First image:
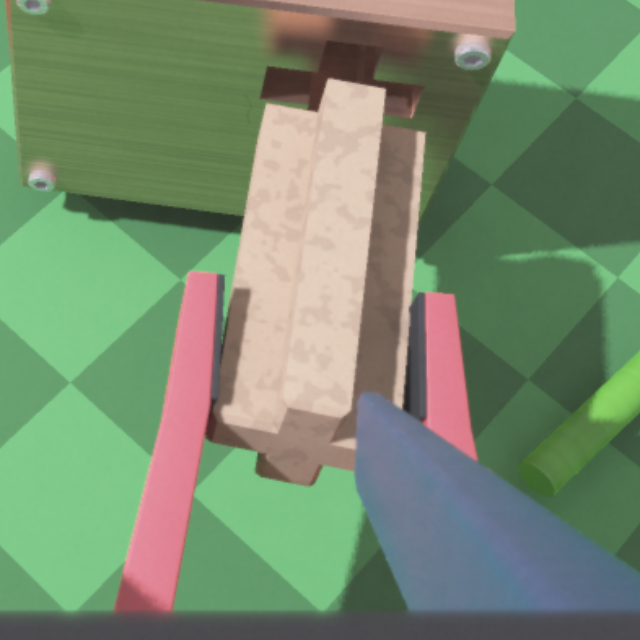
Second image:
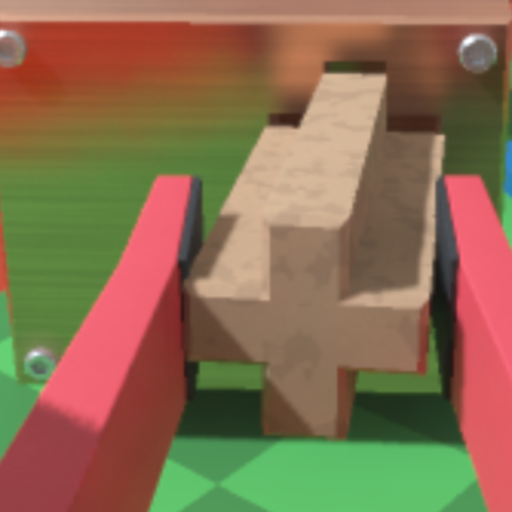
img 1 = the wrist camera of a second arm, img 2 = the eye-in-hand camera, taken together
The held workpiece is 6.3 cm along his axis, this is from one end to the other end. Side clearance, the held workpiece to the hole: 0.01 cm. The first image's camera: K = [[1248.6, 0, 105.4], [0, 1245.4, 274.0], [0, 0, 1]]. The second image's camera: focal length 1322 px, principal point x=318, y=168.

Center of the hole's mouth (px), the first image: x=340, y=92
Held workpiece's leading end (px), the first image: x=340, y=130
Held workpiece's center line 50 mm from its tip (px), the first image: x=308, y=373
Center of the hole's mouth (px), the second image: x=354, y=142
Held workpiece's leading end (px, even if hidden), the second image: x=354, y=158
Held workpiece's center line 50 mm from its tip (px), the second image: x=317, y=286
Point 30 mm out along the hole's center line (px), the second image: x=347, y=220
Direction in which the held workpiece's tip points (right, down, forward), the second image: [0.12, -0.32, 0.94]
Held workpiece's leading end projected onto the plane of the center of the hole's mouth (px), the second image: x=356, y=136
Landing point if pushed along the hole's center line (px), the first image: x=343, y=89
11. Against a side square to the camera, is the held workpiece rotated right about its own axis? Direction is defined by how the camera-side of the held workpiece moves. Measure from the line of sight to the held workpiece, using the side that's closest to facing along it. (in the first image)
Yes
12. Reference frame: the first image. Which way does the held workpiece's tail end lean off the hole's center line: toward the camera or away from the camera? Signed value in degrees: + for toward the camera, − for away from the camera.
+5
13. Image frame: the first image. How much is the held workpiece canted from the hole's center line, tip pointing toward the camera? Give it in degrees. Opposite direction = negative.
-5
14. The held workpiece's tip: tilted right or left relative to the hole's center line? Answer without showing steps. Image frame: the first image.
Right
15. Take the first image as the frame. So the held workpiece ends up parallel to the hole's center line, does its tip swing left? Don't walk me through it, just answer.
Yes
